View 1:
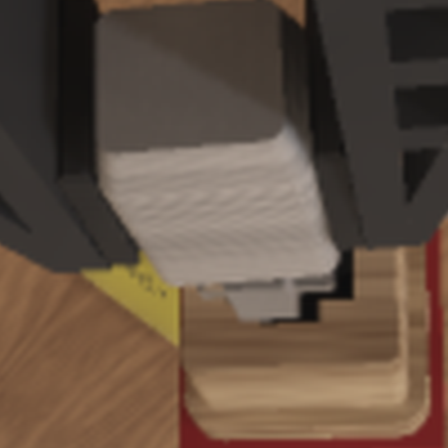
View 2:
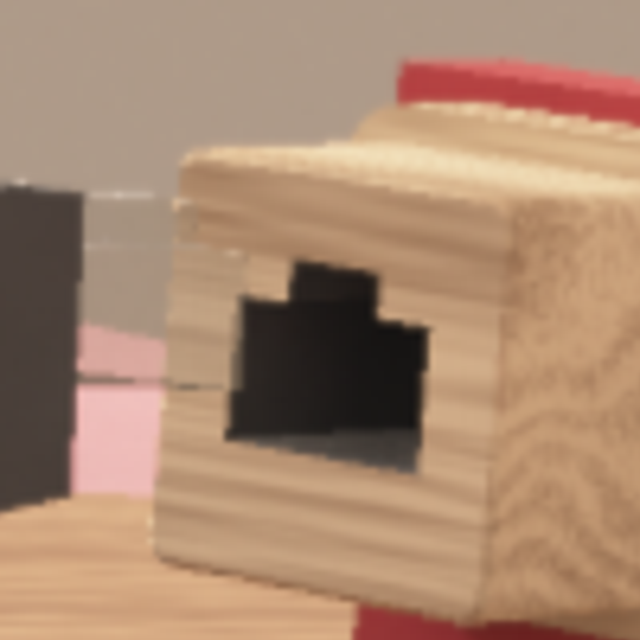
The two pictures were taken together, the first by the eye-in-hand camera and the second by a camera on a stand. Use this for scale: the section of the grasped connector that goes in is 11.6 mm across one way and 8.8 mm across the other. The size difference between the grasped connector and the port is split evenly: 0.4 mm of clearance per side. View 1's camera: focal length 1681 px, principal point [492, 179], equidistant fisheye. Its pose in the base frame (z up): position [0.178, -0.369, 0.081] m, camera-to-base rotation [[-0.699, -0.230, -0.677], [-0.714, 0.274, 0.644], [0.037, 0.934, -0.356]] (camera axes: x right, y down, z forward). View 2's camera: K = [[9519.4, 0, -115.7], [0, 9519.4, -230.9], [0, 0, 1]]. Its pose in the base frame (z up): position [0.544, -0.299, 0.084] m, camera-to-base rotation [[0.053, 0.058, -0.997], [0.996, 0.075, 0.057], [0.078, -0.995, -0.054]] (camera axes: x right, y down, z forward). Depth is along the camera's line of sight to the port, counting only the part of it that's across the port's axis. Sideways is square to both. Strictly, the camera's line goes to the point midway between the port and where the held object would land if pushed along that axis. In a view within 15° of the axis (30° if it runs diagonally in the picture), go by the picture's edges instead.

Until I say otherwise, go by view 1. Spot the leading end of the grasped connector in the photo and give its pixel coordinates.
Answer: [267, 259]

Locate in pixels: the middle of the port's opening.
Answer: [289, 265]

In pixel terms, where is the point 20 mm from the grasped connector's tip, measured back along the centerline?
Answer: [238, 191]

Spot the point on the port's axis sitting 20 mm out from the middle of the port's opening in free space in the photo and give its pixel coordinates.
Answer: [265, 193]

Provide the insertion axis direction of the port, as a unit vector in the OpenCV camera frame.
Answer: [-0.01, 0.36, 0.93]

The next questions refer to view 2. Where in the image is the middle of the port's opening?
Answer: [326, 383]

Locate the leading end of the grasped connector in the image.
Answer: [153, 311]

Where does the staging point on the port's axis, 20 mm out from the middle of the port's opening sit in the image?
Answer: [61, 399]

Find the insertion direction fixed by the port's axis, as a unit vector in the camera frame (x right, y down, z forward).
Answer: [0.67, 0.01, 0.75]

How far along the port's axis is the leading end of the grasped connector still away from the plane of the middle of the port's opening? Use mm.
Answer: 14.3 mm

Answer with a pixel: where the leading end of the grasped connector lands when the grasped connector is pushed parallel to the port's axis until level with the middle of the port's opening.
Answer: [341, 302]

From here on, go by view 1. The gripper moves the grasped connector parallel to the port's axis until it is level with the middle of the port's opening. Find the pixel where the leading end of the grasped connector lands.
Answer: [284, 305]

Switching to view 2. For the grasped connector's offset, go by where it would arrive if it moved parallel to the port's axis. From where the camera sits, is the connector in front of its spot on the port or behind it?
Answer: in front

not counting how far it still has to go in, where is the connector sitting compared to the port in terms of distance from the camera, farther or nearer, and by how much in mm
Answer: nearer, 1.2 mm

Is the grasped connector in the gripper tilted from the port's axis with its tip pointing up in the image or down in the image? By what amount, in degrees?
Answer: 3.1° down

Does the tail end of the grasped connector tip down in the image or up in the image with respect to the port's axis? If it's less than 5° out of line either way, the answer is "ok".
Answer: ok
